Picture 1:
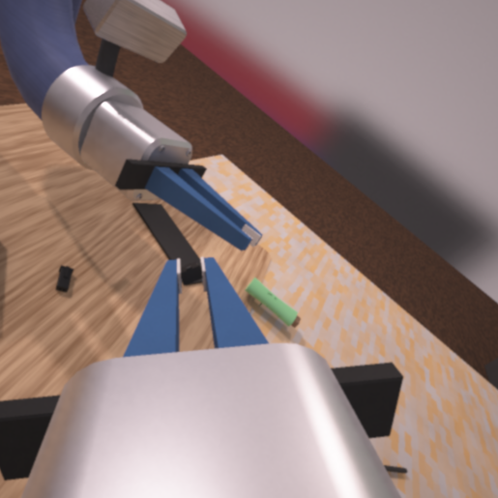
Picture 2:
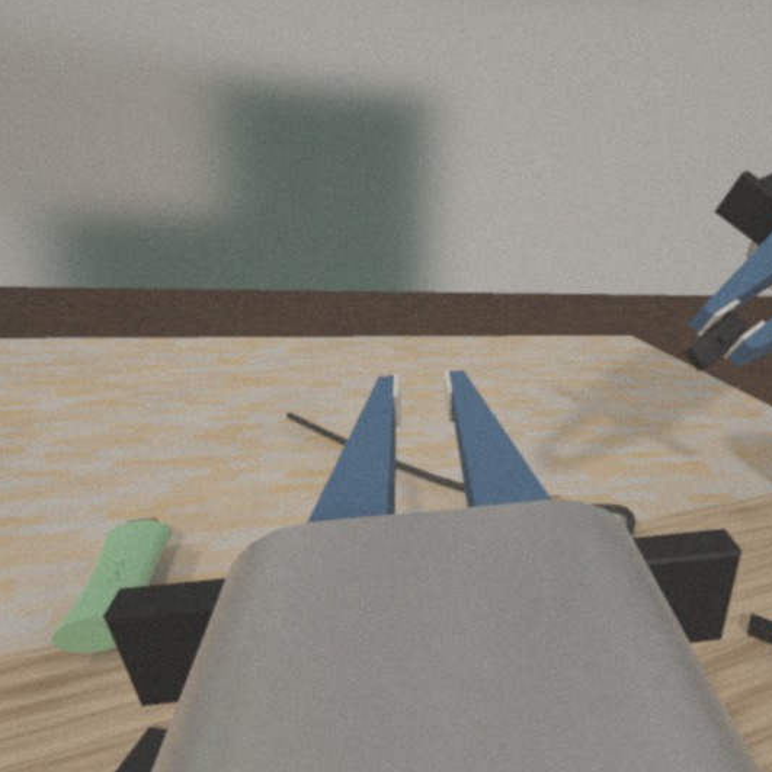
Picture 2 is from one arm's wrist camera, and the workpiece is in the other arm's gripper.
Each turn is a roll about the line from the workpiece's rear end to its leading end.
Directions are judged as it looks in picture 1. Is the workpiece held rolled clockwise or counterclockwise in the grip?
counterclockwise
